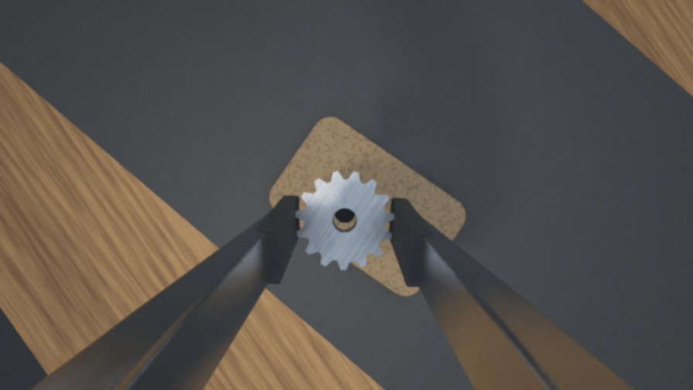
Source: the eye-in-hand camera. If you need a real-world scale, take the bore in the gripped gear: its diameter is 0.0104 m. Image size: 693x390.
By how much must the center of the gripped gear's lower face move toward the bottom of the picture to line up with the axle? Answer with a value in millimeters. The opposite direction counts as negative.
-2.6
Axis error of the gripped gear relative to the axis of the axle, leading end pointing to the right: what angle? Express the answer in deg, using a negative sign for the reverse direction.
1
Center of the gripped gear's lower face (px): (344, 218)
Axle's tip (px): (344, 212)
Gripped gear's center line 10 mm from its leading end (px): (344, 219)
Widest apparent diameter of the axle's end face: 21 px
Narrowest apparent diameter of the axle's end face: 21 px
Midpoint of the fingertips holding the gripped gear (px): (344, 217)
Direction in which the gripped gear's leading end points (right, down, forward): [0.00, 0.01, 1.00]
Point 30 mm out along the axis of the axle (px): (345, 217)
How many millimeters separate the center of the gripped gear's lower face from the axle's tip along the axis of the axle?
Hard to tell from nearly end-on: probably 0 to 11 mm. A look from the side would settle it.
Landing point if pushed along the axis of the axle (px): (344, 218)
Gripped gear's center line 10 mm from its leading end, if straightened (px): (344, 219)
